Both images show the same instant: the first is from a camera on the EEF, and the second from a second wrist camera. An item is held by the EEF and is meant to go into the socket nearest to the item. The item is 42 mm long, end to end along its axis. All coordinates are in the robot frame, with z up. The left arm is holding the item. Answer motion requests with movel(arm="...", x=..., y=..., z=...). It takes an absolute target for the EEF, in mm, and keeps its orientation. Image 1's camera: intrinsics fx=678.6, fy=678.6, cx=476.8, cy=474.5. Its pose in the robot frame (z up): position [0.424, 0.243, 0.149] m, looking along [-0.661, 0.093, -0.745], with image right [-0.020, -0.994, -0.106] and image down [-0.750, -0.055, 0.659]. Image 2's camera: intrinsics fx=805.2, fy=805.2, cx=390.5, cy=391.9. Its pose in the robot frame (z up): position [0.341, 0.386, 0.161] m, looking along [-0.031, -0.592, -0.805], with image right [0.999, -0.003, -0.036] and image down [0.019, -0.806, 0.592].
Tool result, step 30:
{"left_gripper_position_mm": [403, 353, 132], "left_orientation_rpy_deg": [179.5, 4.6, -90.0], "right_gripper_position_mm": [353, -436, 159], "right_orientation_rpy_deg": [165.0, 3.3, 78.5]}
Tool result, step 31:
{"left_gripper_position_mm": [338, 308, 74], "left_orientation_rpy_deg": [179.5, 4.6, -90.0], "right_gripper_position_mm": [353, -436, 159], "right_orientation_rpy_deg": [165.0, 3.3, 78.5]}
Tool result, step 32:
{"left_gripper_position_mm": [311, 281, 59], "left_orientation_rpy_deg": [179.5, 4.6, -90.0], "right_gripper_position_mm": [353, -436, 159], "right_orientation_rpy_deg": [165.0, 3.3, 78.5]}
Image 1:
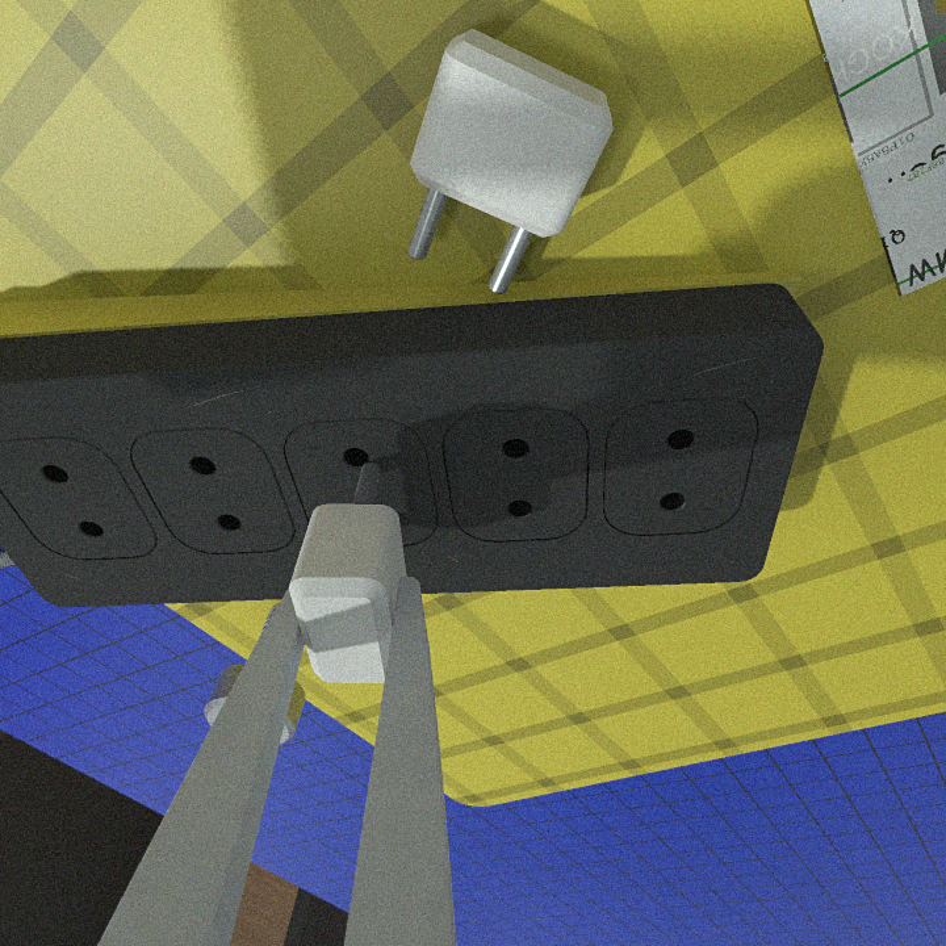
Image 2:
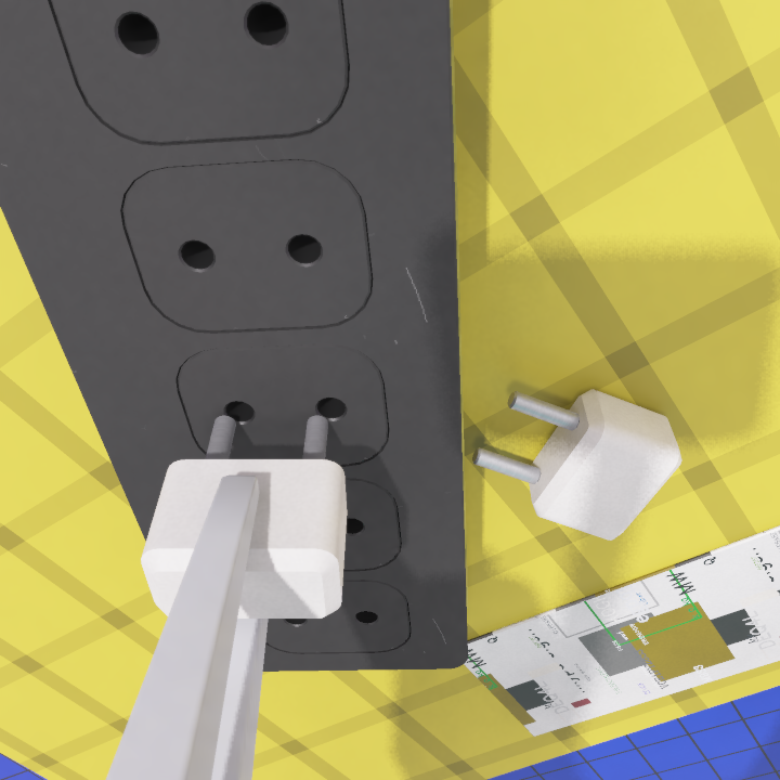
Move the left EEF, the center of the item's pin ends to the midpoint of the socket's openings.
movel(arm="left", x=314, y=284, z=59)
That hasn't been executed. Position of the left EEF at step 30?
[403, 353, 132]
